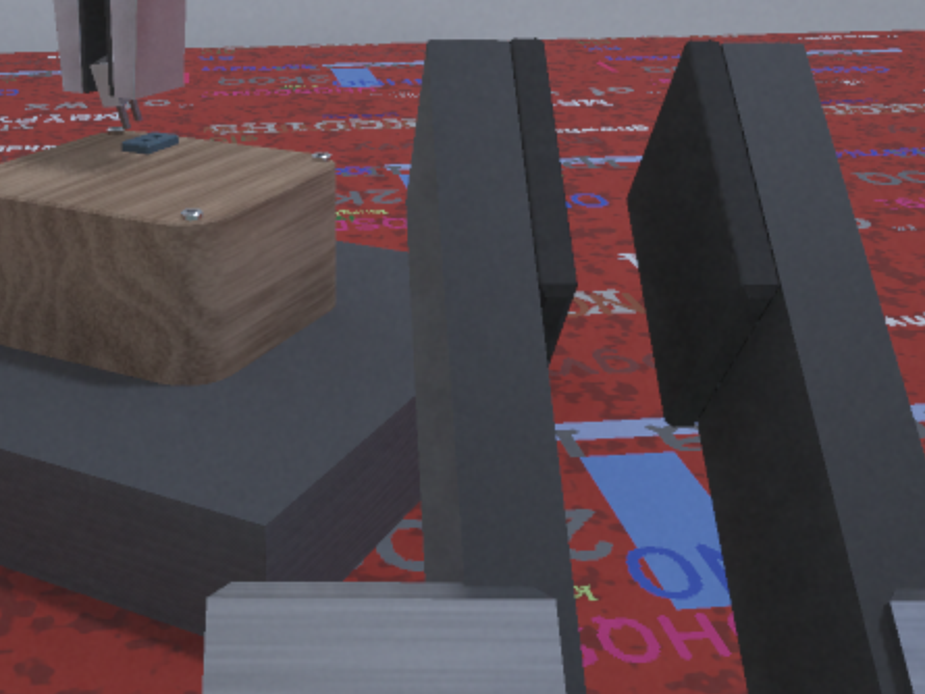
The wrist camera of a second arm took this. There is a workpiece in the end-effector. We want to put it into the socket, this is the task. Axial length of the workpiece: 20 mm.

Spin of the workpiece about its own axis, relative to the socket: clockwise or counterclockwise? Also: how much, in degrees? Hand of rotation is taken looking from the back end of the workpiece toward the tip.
Unclear from this view: probably between 29° clockwise and 10° counterclockwise. A closer look or another angle would help.
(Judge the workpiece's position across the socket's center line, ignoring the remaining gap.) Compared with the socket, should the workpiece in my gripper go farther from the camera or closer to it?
It should go closer to the camera.
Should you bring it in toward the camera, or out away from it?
In toward the camera
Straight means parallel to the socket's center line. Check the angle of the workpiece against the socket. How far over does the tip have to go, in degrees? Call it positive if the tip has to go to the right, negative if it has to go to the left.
-14°
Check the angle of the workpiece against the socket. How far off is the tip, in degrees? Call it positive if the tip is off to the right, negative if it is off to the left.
+14°
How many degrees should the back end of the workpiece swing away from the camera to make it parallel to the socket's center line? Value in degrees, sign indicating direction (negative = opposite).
5
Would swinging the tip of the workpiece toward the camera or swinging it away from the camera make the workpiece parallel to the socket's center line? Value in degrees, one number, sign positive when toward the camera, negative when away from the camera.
5
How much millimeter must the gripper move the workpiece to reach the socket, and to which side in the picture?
4.3 mm to the right
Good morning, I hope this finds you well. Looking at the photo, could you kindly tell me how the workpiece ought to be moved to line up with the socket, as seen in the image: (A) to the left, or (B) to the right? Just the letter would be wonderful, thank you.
B
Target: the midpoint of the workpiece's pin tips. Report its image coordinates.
(133, 124)
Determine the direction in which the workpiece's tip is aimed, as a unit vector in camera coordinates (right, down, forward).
[0.24, 0.91, 0.34]
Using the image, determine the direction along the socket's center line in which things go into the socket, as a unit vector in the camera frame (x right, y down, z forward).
[0.01, 0.97, 0.22]
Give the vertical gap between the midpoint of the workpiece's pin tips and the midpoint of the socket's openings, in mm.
1.9 mm
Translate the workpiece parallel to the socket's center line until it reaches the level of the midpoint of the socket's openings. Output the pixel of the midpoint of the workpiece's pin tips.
(133, 131)
